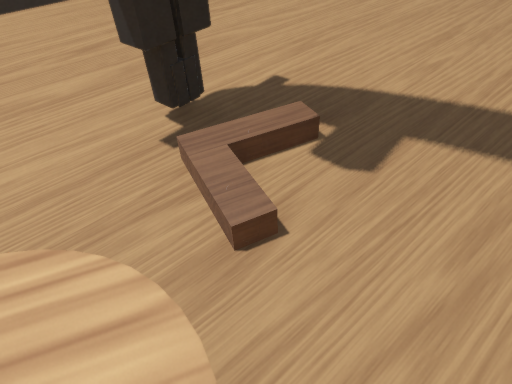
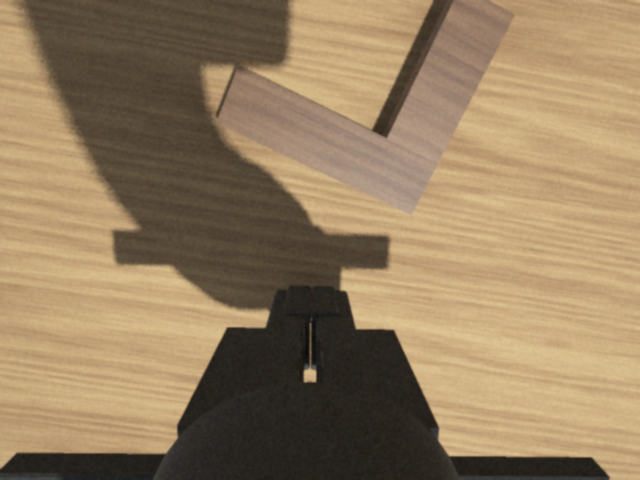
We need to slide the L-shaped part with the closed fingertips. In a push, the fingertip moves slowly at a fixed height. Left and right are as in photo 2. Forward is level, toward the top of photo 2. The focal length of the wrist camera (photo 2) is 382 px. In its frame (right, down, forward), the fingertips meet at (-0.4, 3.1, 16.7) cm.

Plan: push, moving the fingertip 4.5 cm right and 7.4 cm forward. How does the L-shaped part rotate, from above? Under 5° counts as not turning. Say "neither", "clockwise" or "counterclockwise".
counterclockwise

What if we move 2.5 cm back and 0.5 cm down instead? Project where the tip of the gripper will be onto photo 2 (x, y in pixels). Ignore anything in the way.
(311, 357)
